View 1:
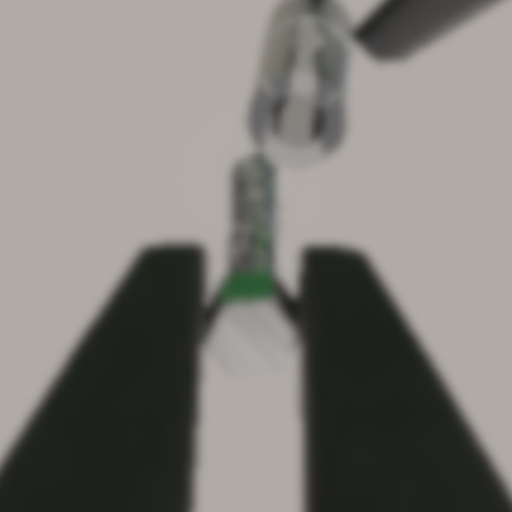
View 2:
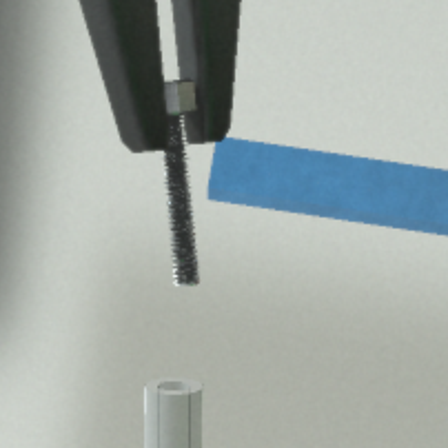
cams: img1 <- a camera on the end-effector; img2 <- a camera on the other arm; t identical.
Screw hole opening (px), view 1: [297, 121]
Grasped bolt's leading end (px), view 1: [254, 174]
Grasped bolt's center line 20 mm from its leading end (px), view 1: [252, 331]
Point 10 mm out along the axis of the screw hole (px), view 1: [290, 168]
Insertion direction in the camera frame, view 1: [0.06, -0.32, 0.95]
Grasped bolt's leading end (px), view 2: [187, 284]
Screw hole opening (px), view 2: [173, 385]
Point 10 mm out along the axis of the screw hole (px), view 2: [173, 297]
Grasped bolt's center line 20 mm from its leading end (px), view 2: [168, 88]
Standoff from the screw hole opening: 11.2 mm
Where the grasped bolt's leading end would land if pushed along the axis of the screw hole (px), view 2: [186, 382]
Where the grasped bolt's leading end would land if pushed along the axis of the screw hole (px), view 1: [265, 121]
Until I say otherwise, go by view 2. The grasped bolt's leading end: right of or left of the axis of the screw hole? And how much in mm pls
Right, 1.5 mm
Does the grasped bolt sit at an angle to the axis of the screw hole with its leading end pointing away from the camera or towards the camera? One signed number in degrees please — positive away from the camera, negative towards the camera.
-2
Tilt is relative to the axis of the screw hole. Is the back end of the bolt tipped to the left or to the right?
left
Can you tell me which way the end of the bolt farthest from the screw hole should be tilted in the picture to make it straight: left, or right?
Right
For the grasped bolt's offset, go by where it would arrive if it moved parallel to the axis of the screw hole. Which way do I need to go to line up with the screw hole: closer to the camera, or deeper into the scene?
Closer to the camera.
